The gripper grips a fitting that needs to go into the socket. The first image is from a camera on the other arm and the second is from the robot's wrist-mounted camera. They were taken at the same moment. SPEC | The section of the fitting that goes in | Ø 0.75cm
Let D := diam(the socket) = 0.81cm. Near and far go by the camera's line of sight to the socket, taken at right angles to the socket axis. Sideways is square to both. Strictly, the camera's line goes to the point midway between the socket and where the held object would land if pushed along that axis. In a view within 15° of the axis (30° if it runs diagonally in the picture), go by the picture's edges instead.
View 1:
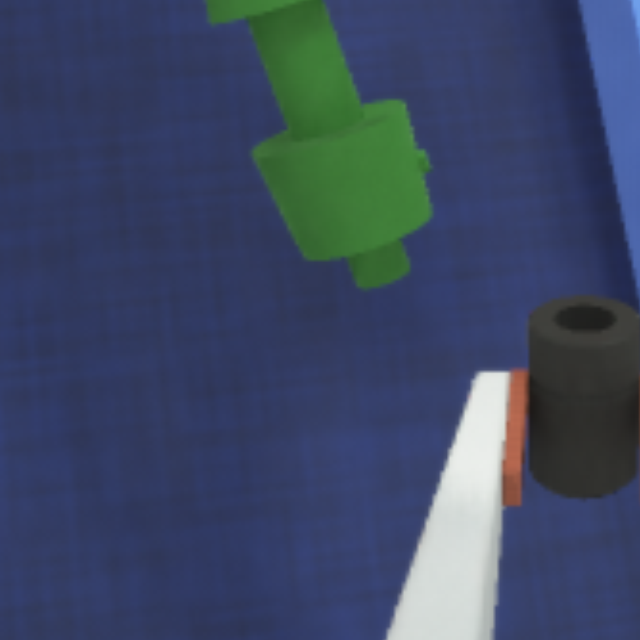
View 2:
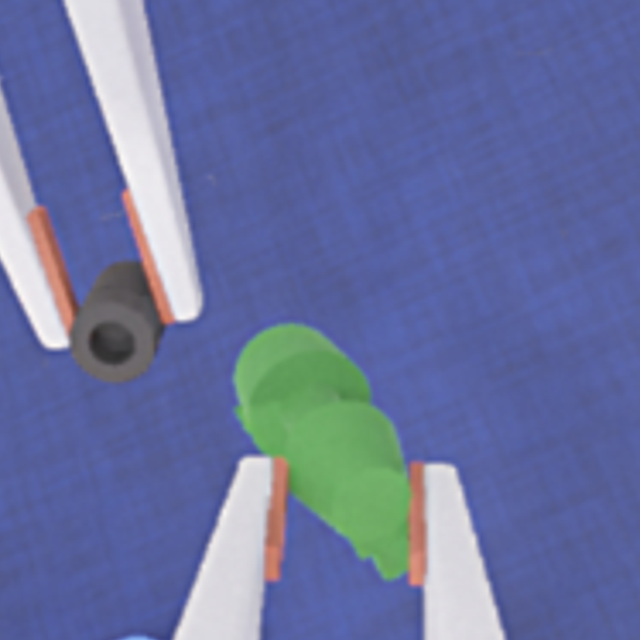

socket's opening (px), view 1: (585, 318)
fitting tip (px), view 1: (384, 277)
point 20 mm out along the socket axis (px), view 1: (586, 173)
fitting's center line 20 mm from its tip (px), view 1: (331, 135)
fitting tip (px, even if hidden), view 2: (277, 358)
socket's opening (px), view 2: (112, 343)
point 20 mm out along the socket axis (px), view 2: (90, 390)
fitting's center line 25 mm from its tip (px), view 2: (317, 420)
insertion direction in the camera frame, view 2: [-0.07, -0.45, 0.89]
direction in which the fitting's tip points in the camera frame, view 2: [-0.38, -0.45, 0.81]
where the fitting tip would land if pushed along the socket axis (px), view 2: (278, 355)
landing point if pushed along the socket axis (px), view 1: (384, 287)

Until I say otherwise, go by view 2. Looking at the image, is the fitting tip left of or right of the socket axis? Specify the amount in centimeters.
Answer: right, 2.72 cm

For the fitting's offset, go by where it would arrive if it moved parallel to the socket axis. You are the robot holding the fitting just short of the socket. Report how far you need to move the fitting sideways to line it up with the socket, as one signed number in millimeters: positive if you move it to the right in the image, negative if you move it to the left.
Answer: -27.2 mm

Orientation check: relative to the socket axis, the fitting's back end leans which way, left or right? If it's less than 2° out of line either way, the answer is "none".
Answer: right

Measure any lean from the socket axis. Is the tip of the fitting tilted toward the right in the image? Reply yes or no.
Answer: no

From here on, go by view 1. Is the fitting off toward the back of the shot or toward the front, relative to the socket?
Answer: Toward the back

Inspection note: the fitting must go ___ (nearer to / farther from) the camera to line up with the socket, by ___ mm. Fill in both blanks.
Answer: Nearer to, 10.7 mm

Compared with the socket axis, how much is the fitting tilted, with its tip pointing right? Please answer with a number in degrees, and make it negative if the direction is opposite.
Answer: 17

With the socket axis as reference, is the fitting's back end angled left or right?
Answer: left
